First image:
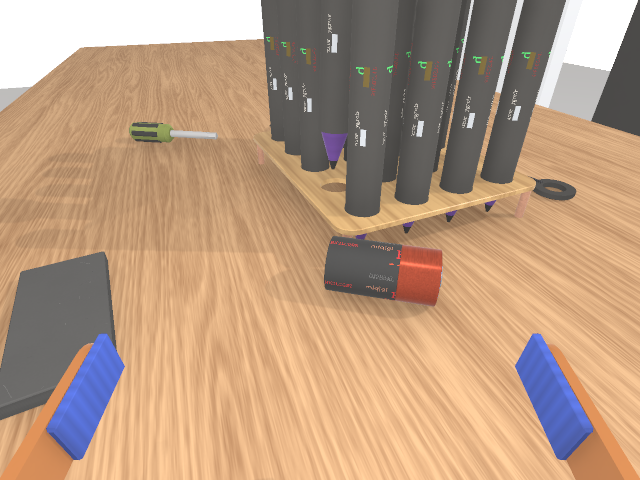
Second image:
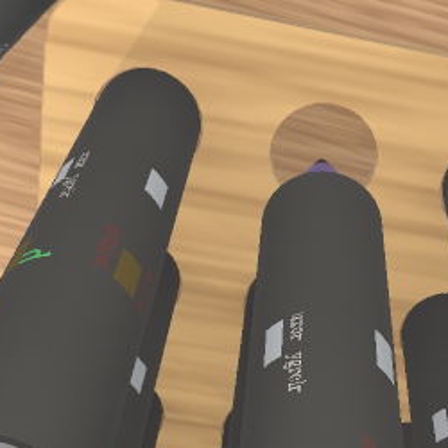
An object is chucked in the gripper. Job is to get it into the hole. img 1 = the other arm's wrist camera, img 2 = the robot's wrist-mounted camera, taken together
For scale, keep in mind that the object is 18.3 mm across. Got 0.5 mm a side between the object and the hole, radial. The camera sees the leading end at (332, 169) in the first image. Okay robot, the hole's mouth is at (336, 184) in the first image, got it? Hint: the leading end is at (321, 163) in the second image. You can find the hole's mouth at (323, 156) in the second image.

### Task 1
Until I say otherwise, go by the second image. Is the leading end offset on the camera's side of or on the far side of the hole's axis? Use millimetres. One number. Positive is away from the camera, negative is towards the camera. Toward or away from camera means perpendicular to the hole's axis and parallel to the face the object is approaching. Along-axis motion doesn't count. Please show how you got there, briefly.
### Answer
The second image: leading end at (321, 163), hole at (323, 156)
The first image: leading end at (332, 169), hole at (336, 184)
Let g be the gap along the axis, d the offset away from the second image's camera, and s the offset to the right in the second image
s ≈ -0.3 mm
In the second image it looks 1.2 mm out along the axis: 0.36 g + 0.93 d = 1.2
In the first image it looks 9.0 mm out along the axis: 0.9 g + 0.26 d + 0.34 s = 9.0
Solving: g = 11.0 mm, d = -3.0 mm
Final answer: -3.0
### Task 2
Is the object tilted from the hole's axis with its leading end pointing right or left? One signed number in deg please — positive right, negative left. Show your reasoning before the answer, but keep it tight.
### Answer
Leading end at (321, 163)
50 mm back along its center line: (321, 324)
If it were straight, that would be at (320, 309)
The difference has a component of 1.9 px right
At about 7.66 px/mm, that's 1.9 / 7.66 = 0.2 mm
Its tail end leans asin(0.2 / 50) = 0° that way
Final answer: 0
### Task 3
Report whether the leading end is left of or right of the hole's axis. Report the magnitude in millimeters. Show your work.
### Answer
Leading end at (321, 163), hole at (323, 156)
Gap along the axis ≈ 10.9 mm
Pushed straight in, it lands at (322, 140)
Its miss has a component of 1.8 px left
Scale that way ≈ 5.62 px/mm
Offset = 1.8 / 5.62 = 0.3 mm
Final answer: 0.3 mm left
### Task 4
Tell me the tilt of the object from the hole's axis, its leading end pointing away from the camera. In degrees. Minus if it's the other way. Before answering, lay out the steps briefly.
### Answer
If it were straight, the object would be seen about 21° from end-on
It's seen about 24° from end-on
Its tail end leans 24 - 21 = 3° away from the camera, so its leading end points towards the camera
Final answer: -3
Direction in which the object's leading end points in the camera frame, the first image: [-0.03, 0.85, 0.53]
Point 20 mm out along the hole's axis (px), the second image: (323, 202)
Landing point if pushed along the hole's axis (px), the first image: (332, 186)
